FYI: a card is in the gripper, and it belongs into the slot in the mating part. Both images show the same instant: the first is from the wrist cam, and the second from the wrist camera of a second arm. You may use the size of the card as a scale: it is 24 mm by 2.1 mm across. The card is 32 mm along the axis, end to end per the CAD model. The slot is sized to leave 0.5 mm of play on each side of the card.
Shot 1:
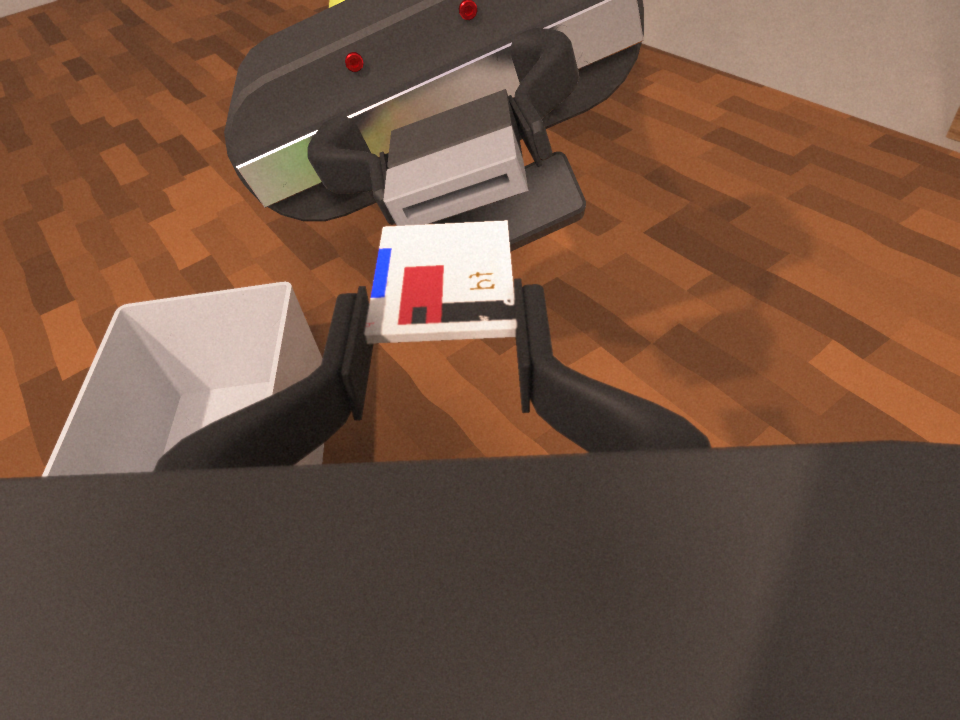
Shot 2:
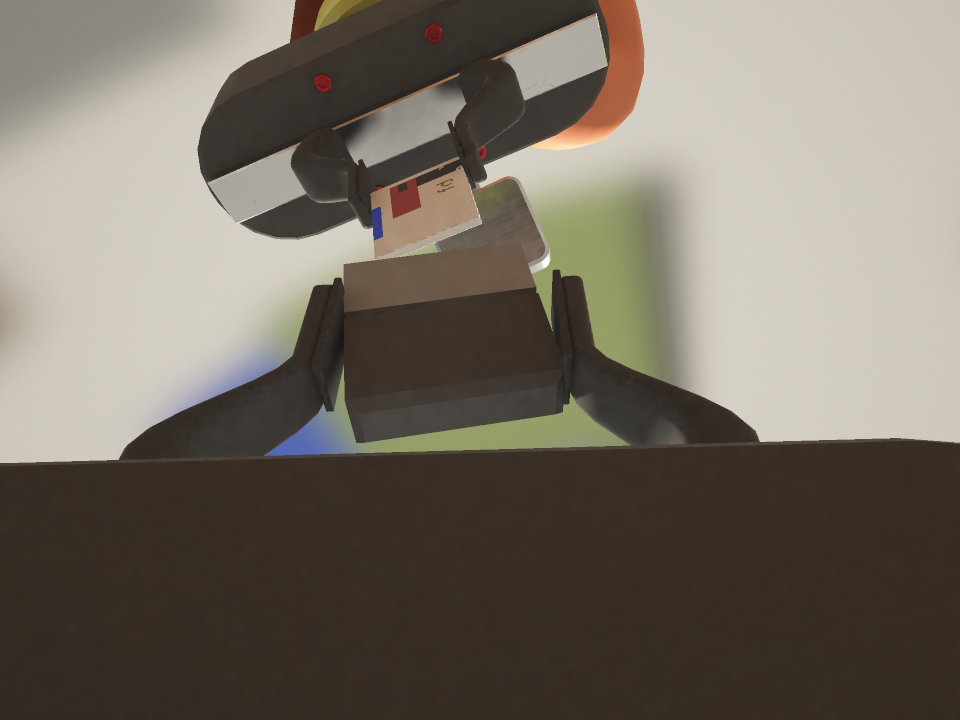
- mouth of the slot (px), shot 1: [455, 196]
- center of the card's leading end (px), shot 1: [445, 227]
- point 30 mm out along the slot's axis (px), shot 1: [458, 282]
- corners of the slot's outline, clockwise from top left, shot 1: [402, 208], [506, 173], [511, 184], [407, 219]
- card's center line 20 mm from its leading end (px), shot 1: [442, 290]
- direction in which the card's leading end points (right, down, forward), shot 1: [-0.02, -0.68, 0.73]
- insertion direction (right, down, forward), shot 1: [-0.04, -0.72, 0.69]
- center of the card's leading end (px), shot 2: [428, 241]
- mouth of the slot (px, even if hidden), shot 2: [434, 273]
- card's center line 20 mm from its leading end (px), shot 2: [420, 199]
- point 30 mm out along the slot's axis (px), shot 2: [420, 191]
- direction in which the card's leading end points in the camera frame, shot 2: [0.16, 0.63, -0.76]
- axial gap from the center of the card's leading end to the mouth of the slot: 21.3 mm
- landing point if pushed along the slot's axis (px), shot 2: [439, 302]
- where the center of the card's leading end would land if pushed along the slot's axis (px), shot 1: [445, 170]

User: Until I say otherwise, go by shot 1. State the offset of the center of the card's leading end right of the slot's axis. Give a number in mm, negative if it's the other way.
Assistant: -2.3

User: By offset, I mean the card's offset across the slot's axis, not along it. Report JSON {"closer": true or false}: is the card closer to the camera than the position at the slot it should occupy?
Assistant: {"closer": true}

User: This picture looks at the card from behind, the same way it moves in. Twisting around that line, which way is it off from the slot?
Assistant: Clockwise.

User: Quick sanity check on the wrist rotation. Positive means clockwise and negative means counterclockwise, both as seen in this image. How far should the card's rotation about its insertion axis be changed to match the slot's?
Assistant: -17°

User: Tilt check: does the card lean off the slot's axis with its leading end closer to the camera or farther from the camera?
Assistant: farther

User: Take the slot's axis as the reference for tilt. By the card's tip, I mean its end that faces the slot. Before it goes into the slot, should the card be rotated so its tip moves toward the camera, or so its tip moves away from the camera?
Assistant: It should be rotated so its tip moves toward the camera.

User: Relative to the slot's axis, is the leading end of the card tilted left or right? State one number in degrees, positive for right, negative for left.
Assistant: 1

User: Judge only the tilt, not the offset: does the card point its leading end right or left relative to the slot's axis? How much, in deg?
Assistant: 1 degree right

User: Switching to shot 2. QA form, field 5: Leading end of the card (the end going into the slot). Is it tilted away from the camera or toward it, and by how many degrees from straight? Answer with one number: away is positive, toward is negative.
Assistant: -4°

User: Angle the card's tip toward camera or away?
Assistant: away
